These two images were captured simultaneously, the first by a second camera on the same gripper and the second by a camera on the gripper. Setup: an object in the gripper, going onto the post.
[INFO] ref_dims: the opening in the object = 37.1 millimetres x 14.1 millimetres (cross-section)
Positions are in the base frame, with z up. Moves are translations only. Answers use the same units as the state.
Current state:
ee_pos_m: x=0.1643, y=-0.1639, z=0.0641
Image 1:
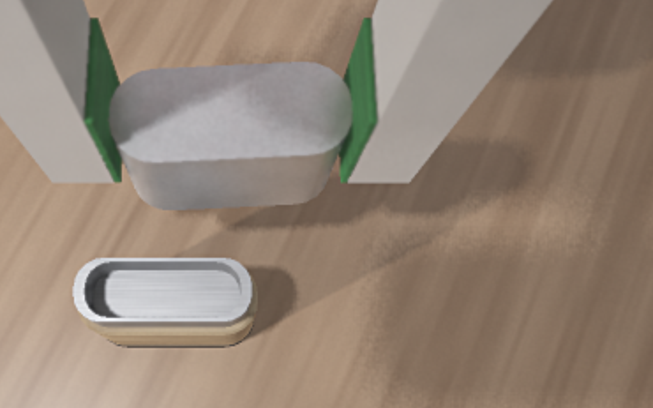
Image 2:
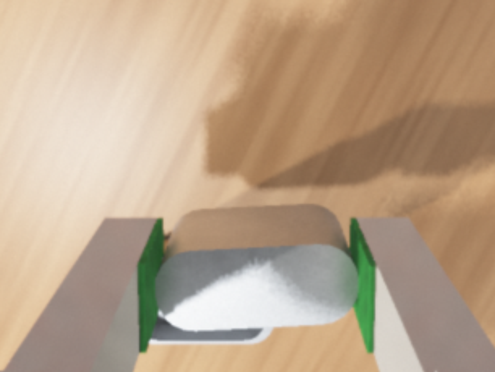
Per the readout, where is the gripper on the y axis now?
-0.1639

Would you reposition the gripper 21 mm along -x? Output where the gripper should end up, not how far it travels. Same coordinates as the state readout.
x=0.1433, y=-0.1639, z=0.0641
